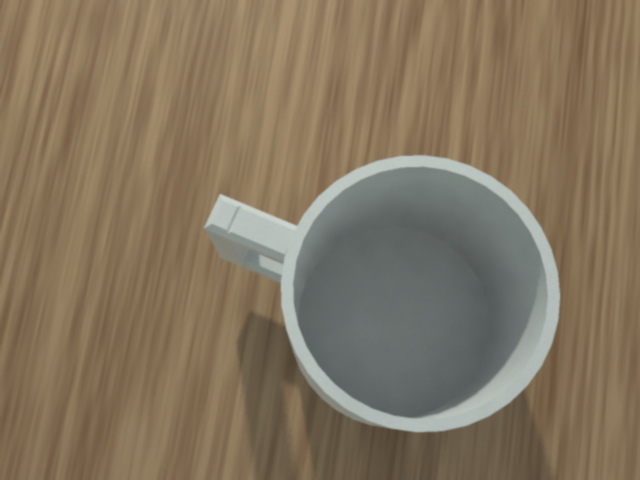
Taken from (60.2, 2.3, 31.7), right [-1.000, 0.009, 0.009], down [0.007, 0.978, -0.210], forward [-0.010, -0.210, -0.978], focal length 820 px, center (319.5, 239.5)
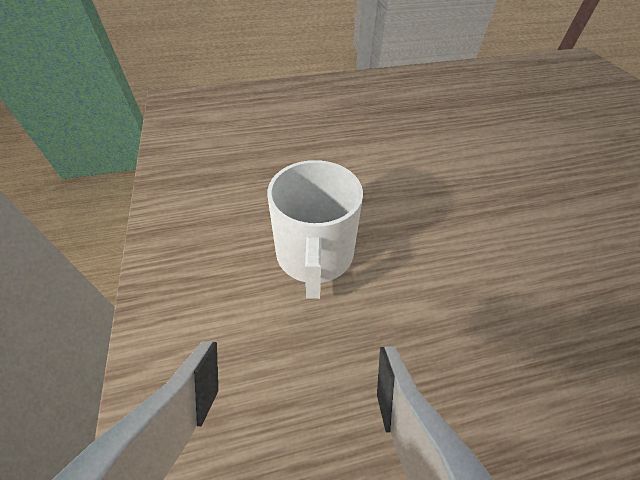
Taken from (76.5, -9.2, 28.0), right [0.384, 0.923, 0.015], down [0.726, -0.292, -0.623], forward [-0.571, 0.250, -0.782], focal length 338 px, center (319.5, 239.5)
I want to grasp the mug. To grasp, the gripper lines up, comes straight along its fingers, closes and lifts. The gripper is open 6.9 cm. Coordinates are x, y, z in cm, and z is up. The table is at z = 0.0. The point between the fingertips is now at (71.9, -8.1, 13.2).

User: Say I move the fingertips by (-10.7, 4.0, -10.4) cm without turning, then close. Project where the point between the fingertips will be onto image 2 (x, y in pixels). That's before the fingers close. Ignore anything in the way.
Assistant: (303, 275)

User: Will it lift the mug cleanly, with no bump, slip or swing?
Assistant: Yes

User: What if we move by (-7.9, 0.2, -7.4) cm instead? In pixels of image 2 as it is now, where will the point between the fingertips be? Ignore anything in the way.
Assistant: (266, 299)

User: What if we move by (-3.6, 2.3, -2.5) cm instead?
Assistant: (315, 308)

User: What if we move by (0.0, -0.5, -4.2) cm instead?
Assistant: (292, 398)

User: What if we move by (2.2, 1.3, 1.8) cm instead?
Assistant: (351, 397)
